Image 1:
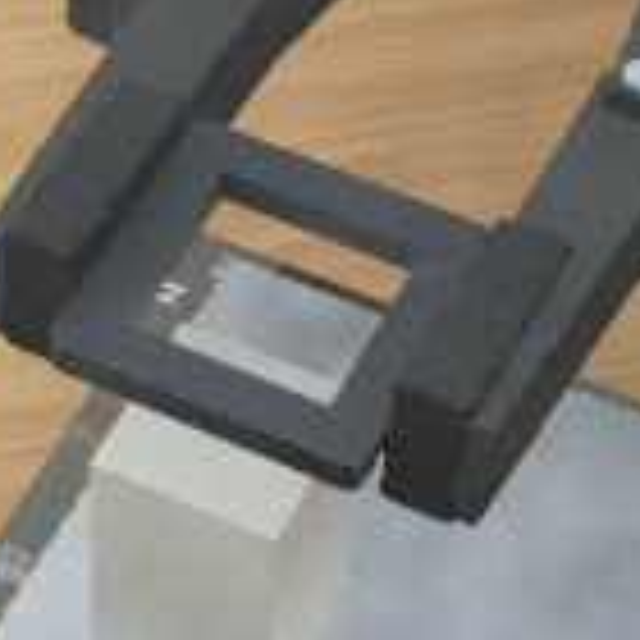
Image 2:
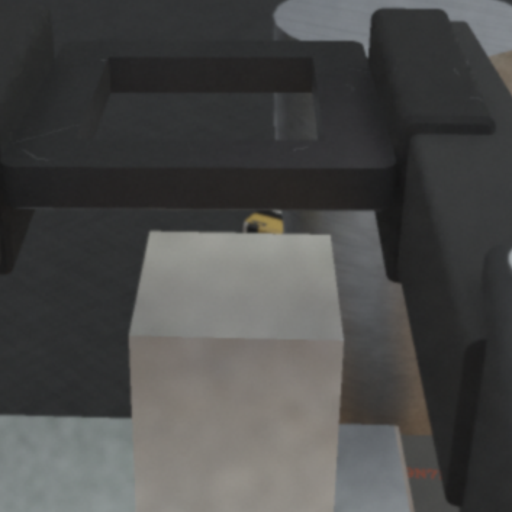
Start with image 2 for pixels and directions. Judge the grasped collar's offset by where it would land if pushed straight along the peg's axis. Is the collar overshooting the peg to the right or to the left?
left
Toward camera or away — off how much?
2 mm toward the camera.
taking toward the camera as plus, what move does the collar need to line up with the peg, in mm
-2 mm
